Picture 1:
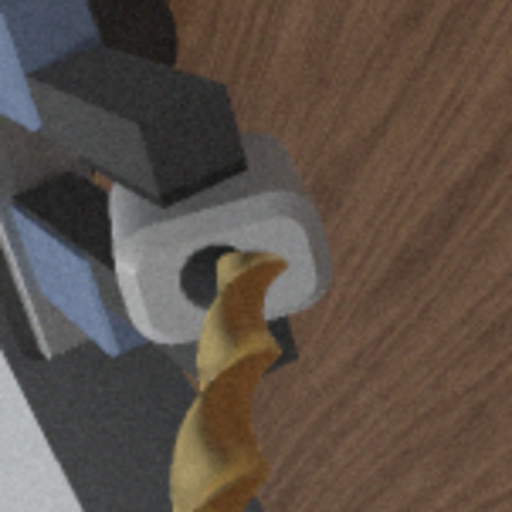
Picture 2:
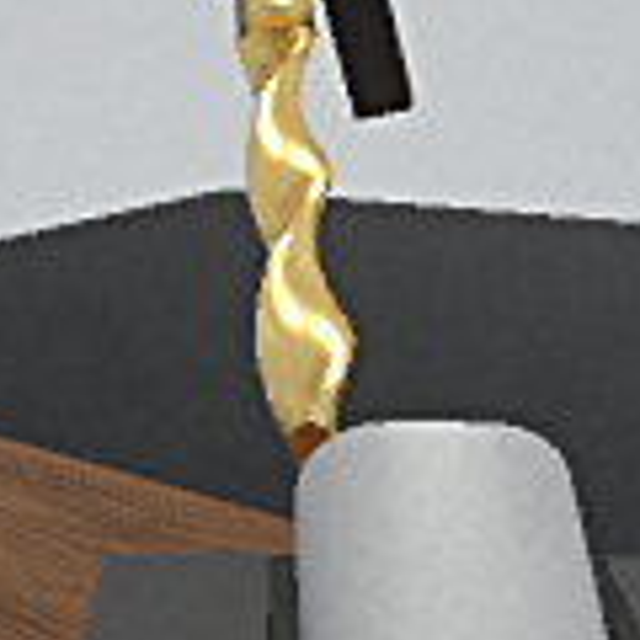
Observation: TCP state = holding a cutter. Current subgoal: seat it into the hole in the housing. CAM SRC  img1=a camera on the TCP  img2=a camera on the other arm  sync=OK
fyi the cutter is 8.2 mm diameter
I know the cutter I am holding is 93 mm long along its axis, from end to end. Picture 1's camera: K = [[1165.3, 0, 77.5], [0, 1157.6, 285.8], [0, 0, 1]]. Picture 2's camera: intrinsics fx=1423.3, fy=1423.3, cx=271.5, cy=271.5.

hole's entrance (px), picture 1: x=218, y=278
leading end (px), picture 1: x=252, y=264
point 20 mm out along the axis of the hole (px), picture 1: x=238, y=356
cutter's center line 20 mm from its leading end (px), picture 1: x=239, y=349
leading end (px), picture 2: x=315, y=452
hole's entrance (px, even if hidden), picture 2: x=417, y=532
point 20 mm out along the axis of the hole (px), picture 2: x=398, y=348
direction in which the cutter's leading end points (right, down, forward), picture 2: [0.06, 0.73, -0.68]
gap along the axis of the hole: 12.4 mm
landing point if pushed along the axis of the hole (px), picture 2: x=318, y=573
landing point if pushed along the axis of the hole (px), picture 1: x=238, y=222
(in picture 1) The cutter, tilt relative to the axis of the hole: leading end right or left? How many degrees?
11° right
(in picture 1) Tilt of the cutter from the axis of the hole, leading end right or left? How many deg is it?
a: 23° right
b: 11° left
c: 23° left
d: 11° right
d
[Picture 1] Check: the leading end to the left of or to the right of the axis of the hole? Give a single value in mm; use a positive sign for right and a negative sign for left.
4.3
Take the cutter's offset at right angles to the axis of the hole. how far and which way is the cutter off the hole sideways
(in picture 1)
4.3 mm right
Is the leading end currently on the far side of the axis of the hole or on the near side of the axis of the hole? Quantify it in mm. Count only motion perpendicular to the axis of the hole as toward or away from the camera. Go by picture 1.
6.7 mm to the near side
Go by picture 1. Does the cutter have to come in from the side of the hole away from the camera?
No
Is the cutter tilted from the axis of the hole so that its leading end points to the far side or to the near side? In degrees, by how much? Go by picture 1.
4° to the far side
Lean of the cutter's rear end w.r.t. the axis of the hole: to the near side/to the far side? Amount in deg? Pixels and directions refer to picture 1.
4° to the near side
